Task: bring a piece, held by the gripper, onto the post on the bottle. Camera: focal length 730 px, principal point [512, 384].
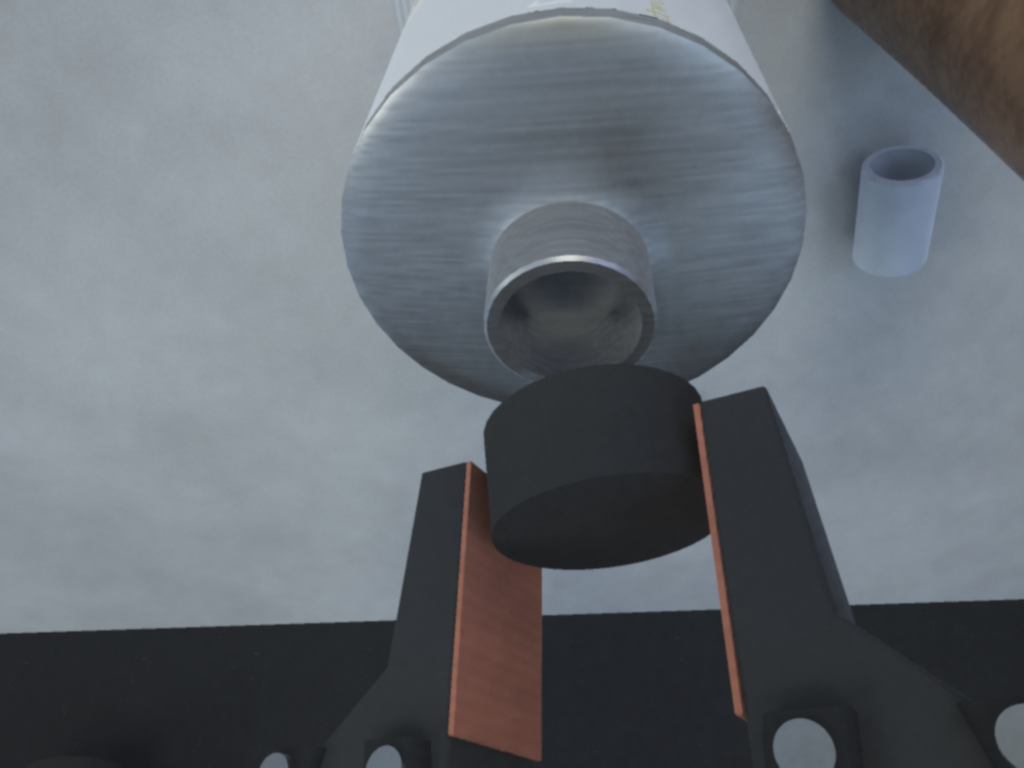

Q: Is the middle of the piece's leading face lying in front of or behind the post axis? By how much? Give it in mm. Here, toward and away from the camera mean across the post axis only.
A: Behind, 6.2 mm
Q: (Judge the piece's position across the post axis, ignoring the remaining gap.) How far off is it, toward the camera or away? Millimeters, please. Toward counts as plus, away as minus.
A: -6.2 mm
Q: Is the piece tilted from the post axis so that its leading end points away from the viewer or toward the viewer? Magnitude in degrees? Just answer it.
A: Toward, 12°
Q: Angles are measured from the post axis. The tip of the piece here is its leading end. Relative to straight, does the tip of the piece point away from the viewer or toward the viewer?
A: toward
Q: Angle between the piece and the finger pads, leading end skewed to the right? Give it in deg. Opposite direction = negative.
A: -6
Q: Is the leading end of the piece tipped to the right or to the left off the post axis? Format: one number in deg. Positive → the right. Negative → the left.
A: -7
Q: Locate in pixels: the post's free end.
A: [570, 329]
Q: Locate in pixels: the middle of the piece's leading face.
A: [592, 426]
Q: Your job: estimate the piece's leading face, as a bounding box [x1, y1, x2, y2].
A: [483, 362, 702, 476]
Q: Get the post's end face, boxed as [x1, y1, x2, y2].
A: [486, 261, 654, 387]
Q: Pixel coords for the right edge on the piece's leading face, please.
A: [701, 412]
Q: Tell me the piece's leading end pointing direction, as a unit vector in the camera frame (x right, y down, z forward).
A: [-0.09, -0.83, 0.55]
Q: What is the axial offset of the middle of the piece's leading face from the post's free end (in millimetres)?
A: 12.2 mm
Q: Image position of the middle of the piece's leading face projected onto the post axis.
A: [571, 393]
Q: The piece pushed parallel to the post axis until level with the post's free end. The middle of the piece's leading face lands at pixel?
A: [589, 362]
